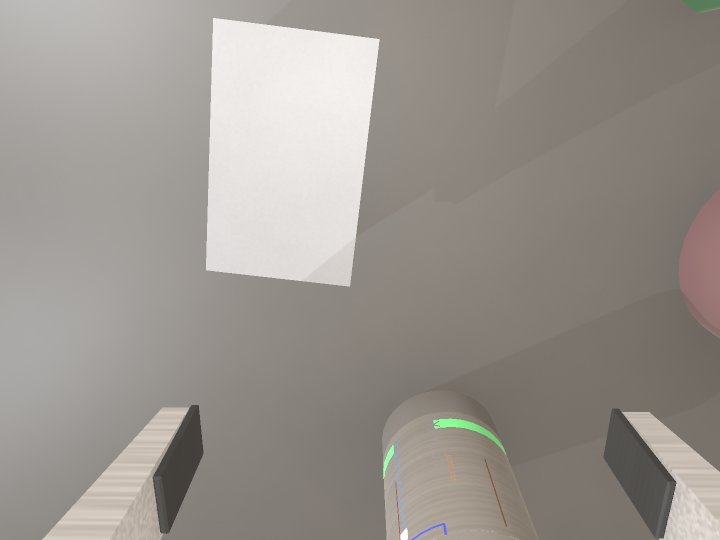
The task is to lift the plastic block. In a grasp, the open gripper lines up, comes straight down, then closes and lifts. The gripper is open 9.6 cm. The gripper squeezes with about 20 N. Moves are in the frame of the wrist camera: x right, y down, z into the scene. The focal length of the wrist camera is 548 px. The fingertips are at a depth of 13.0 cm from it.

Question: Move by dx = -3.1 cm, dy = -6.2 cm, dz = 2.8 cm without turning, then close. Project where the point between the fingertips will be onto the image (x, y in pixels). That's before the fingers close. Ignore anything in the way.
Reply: (287, 188)

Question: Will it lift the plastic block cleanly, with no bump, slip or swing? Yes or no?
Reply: Yes
